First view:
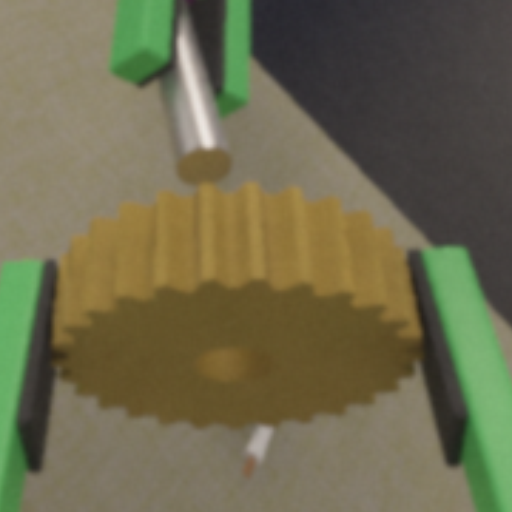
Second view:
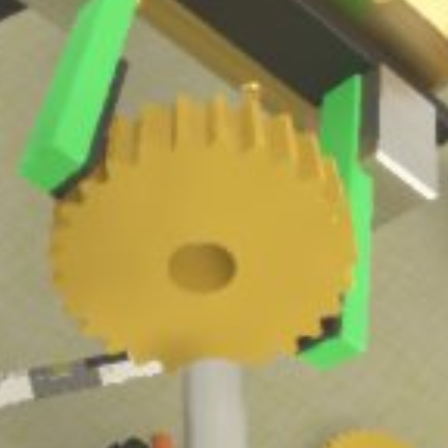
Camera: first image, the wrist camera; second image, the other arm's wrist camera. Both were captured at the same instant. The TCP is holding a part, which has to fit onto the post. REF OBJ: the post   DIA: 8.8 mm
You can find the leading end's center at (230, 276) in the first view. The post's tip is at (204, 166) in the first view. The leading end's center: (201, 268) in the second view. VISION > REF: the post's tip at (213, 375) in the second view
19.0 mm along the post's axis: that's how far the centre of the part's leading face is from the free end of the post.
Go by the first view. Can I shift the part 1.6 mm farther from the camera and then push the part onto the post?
No. That move goes the wrong way. Tilt the part's back end 11 degrees right and 9 degrees closer to the camera, pivoting on its leading end. Shift the part 1.6 mm closer to the camera. Then slide it straight on.
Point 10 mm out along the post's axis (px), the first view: (217, 217)
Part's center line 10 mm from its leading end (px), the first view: (234, 349)
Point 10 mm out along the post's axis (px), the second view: (210, 313)
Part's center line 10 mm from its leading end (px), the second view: (200, 227)
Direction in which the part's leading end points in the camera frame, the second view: [-0.03, 0.59, -0.81]
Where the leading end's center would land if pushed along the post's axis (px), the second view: (206, 380)
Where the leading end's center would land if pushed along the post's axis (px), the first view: (204, 174)

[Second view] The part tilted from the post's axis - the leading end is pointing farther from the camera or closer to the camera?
Closer

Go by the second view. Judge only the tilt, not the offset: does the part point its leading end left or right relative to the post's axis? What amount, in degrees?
0 degrees
